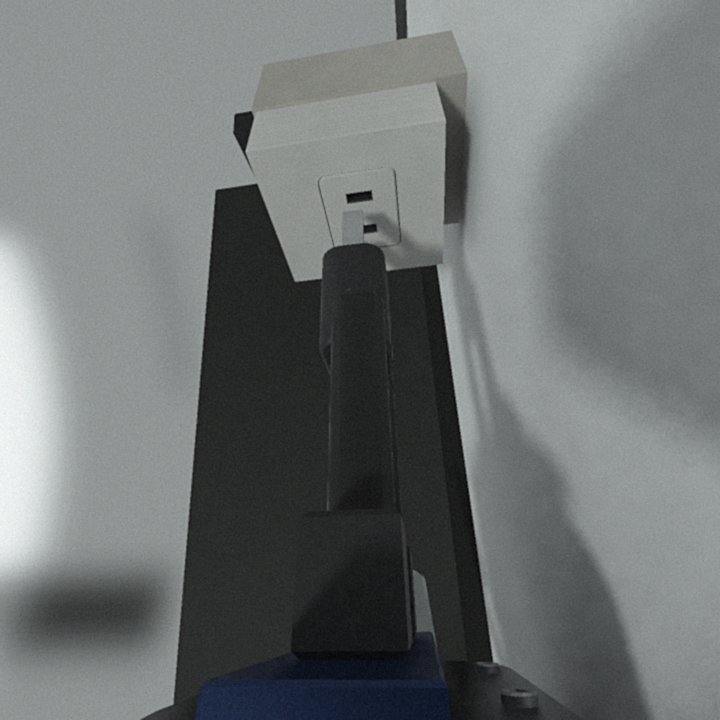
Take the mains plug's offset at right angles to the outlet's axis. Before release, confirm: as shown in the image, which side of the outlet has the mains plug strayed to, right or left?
Left
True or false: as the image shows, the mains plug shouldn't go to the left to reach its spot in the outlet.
True
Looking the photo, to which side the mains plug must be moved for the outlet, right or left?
Right
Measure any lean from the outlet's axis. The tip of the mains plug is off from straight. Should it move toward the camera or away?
away
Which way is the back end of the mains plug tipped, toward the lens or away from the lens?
Away from the lens
